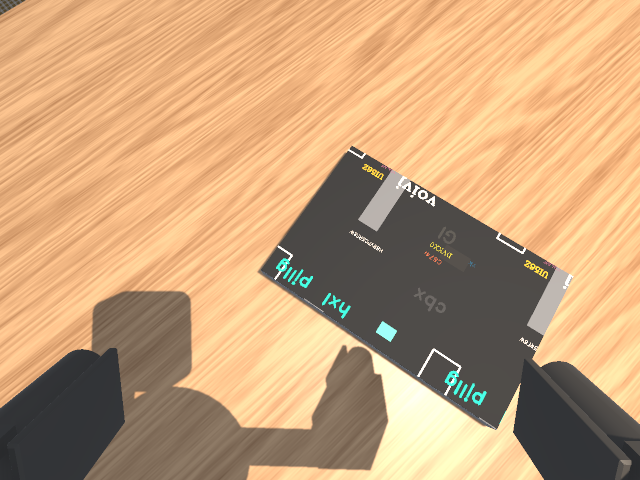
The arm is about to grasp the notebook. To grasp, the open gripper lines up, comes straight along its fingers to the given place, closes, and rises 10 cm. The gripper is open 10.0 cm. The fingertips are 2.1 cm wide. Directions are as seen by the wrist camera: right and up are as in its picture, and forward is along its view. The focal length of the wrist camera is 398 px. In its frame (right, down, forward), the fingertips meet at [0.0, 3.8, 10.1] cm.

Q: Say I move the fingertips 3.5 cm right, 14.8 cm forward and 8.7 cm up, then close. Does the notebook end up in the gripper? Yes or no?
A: No

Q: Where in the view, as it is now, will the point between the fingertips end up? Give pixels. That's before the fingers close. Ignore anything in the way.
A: [375, 161]
